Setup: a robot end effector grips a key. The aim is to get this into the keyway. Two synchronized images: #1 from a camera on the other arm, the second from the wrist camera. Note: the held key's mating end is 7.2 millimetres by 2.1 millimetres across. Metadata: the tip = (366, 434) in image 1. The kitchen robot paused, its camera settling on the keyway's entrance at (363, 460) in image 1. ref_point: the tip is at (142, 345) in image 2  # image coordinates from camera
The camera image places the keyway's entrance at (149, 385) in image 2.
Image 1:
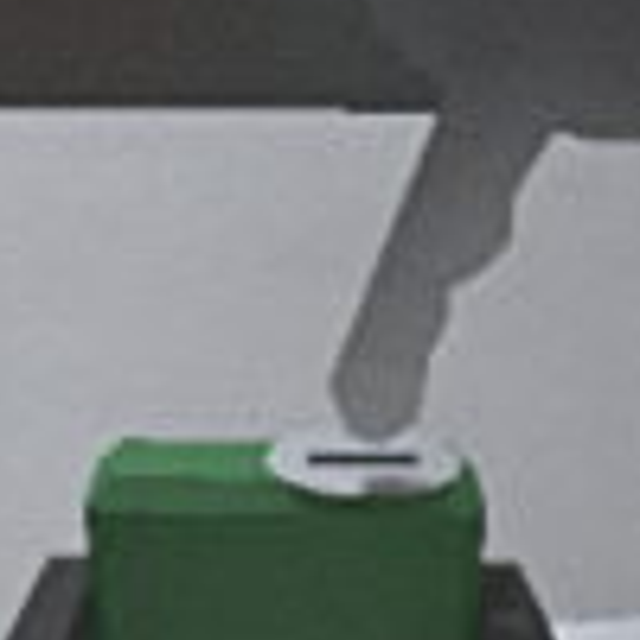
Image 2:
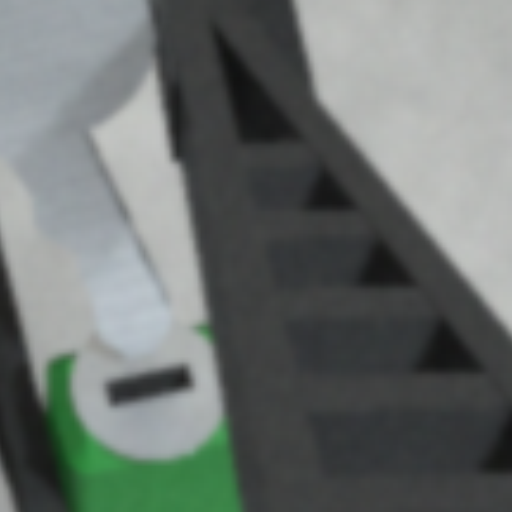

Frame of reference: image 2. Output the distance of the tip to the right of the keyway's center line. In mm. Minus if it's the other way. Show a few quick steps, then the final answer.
Tip at (142, 345), keyway at (149, 385)
Gap along the axis ≈ 2.6 mm
Pushed straight in, it lands at (142, 362)
Its miss has a component of 7.4 px to the left
Scale that way ≈ 11.86 px/mm
Offset = 7.4 / 11.86 = 0.6 mm
=> -0.6

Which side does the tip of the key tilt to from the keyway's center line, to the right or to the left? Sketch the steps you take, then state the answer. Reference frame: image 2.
Tip at (142, 345)
30 mm back along its center line: (15, 86)
If it were straight, that would be at (146, 118)
The difference has a component of 133.6 px to the left
At about 12.85 px/mm, that's 133.6 / 12.85 = 10.4 mm
Its tail end leans asin(10.4 / 30) = 20° that way, so its tip points to the right
=> right

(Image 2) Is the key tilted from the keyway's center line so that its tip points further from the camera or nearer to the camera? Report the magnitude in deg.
nearer, 8°

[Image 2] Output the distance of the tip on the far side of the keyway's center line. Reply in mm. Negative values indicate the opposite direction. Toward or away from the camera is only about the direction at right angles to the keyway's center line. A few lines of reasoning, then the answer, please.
Image 2: tip at (142, 345), keyway at (149, 385)
Image 1: tip at (366, 434), keyway at (363, 460)
Let g be the gap along the axis, d the offset away from image 2's camera, and s the offset to the right in image 2
s ≈ -0.6 mm
In image 2 it looks 3.1 mm out along the axis: 0.52 g + 0.85 d = 3.1
In image 1 it looks 1.7 mm out along the axis: 0.94 g - 0.34 d + 0.09 s = 1.7
Solving: g = 2.6 mm, d = 2.1 mm
=> 2.1

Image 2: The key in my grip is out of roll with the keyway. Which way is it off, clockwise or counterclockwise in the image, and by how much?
Clockwise, by 12°.

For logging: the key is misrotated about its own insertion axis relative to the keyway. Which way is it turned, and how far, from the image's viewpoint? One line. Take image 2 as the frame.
clockwise 12 degrees
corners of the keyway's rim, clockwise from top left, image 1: (308, 453), (417, 455), (419, 467), (308, 465)
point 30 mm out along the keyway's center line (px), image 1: (380, 18)
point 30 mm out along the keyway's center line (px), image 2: (154, 162)
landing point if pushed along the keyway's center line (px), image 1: (364, 471)

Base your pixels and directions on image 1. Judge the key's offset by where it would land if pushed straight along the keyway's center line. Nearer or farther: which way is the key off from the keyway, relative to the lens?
Nearer

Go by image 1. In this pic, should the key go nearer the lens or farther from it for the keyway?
Farther
